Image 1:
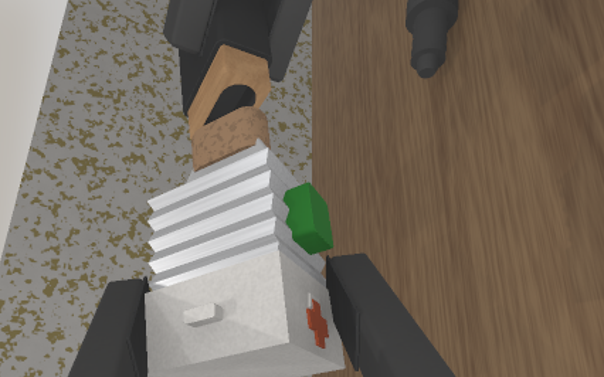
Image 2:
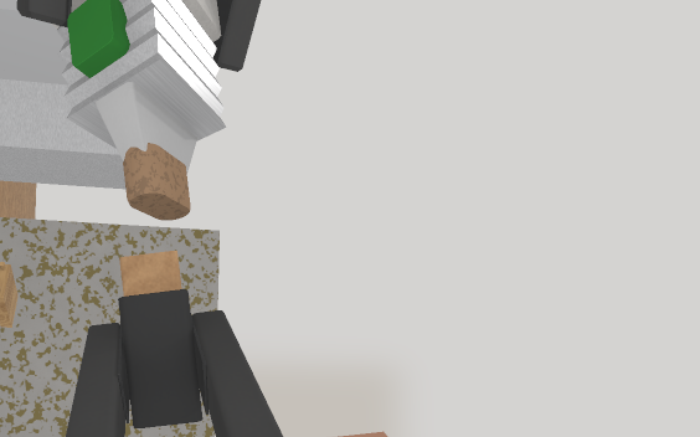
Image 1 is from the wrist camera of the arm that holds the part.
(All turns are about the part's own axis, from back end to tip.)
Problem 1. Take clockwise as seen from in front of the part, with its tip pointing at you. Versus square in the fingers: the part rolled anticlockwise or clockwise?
Clockwise
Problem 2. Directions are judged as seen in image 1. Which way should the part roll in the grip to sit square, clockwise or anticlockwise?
Clockwise
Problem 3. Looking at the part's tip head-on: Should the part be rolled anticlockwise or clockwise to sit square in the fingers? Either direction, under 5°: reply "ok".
Anticlockwise
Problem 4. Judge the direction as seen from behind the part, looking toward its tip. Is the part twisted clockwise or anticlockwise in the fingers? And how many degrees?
Anticlockwise, 28°
